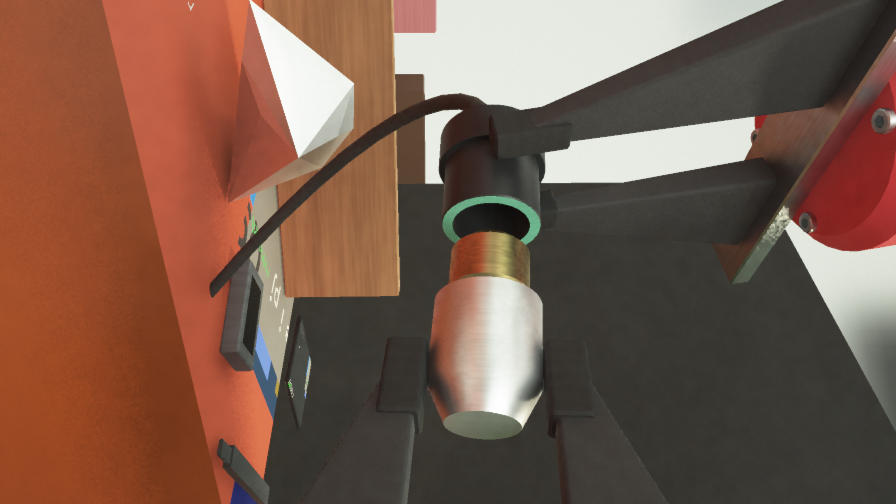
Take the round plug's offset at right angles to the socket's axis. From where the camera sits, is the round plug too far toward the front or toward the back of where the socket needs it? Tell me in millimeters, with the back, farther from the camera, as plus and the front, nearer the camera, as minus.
-4 mm
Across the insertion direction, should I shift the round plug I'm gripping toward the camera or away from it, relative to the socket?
I should shift it away from the camera.
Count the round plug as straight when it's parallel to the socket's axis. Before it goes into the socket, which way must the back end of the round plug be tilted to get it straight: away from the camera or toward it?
The back end must be tilted 3° away from the camera.
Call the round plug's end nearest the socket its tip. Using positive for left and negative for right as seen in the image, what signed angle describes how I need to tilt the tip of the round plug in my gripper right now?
2°
